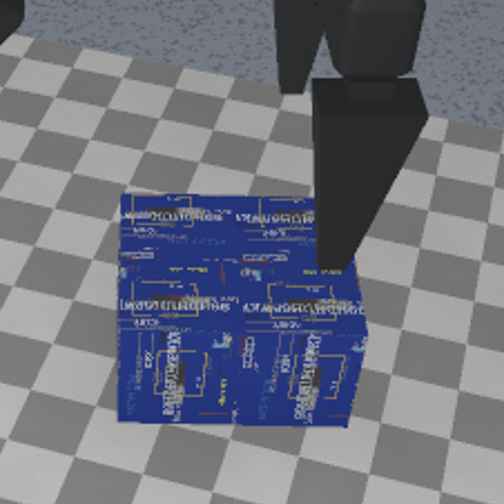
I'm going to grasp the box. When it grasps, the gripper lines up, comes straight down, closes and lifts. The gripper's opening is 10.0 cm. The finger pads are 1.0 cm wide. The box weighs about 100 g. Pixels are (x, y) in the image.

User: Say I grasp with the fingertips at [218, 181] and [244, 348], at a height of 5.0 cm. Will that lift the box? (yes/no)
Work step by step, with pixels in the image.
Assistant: Way in: clear.
The fingers overlap it by 0.3 cm from their tips.
Width at the pads: 8.2 cm
Once gripped, the pads press on it head-on.
Weight: about 100 g
Center of mass: [232, 308], 0.3 cm horizontally from the middle of where it's gripped
The pads can hold that.
Answer: yes
